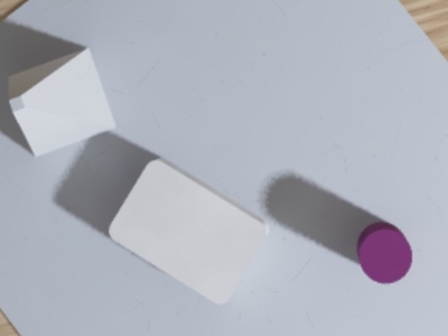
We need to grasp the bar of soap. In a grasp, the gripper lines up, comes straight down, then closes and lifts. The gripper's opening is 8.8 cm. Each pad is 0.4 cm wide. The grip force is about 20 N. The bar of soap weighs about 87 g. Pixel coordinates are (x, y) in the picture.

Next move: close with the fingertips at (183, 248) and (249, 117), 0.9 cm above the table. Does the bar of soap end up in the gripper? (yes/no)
no
